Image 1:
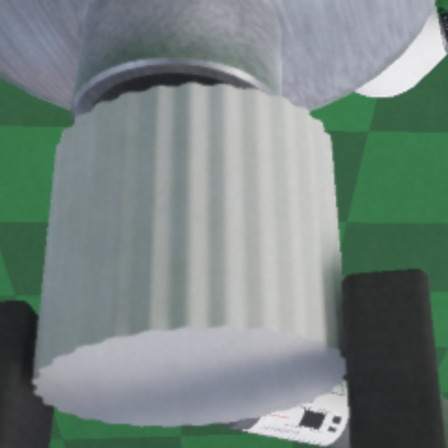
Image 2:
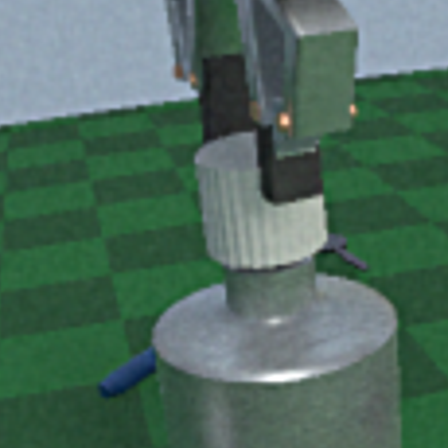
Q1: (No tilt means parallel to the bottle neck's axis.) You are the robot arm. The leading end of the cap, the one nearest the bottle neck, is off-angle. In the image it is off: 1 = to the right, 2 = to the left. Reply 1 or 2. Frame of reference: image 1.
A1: 2
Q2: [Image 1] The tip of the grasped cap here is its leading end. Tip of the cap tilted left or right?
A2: Left
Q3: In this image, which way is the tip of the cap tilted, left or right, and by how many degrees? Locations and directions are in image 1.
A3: Left, 2 degrees
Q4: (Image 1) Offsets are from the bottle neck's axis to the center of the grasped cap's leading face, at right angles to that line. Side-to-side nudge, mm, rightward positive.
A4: -2.5 mm
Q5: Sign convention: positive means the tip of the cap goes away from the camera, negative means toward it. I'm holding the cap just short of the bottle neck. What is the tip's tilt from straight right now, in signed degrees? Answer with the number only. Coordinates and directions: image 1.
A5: -2
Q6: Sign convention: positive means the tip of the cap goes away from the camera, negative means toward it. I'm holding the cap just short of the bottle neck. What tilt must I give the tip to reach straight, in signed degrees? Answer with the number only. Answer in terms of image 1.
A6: 2
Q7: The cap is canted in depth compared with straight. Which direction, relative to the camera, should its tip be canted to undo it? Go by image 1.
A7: Away from the camera
